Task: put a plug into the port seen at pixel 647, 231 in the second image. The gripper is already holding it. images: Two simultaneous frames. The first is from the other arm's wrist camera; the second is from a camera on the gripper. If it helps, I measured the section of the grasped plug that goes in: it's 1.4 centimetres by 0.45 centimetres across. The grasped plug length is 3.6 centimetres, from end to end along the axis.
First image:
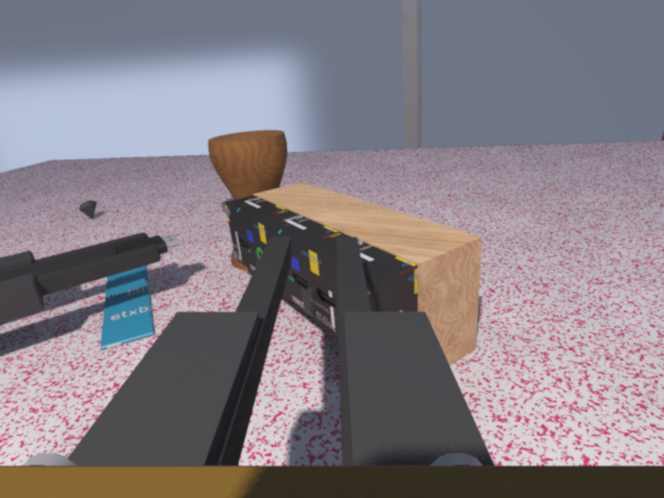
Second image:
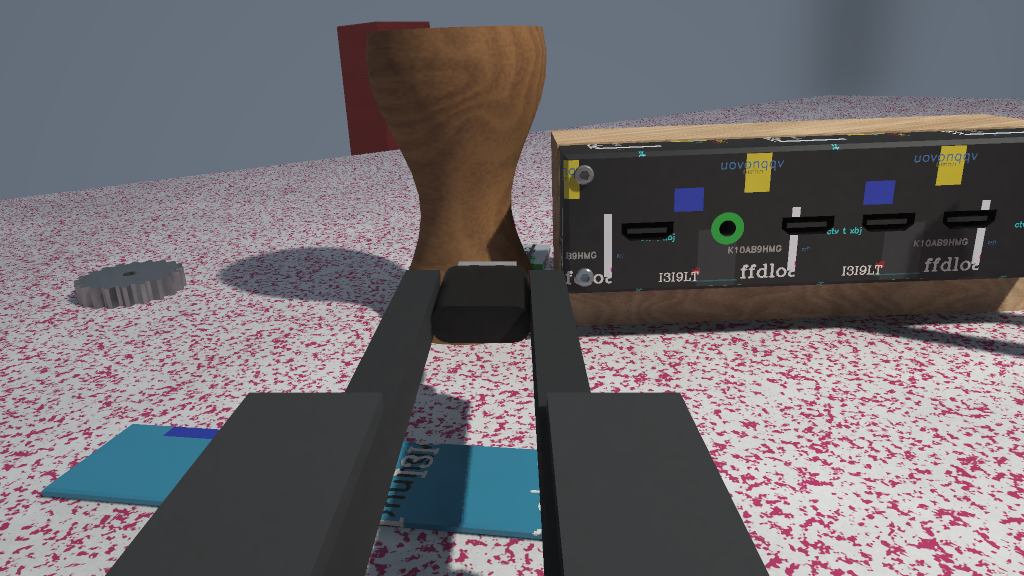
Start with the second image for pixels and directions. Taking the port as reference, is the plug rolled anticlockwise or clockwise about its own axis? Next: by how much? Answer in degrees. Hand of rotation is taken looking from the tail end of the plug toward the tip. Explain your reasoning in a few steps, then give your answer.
Across its tip, its midline runs from [459, 269] to [516, 269]
Matched to the port, that would run from [459, 270] to [516, 268]
So it's rolled about 2° clockwise
Final answer: clockwise, 2°
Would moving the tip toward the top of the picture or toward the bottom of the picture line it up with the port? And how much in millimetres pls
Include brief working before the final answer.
Tip at [487, 269], port at [647, 231]
Gap along the axis ≈ 29.2 mm
Pushed straight in, it lands at [491, 239]
Its miss has a component of 8.3 px toward the bottom of the picture
Scale that way ≈ 3.42 px/mm
Offset = 8.3 / 3.42 = 2.4 mm
Final answer: up, 2.4 mm
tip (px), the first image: [177, 239]
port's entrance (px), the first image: [244, 244]
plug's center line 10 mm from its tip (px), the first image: [161, 243]
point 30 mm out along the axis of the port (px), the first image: [197, 258]
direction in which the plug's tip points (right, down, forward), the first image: [0.82, -0.29, 0.50]
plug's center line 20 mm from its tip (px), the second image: [484, 296]
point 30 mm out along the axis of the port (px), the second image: [669, 261]
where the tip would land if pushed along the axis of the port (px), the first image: [218, 228]
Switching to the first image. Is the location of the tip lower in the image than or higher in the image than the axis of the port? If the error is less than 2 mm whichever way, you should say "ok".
higher
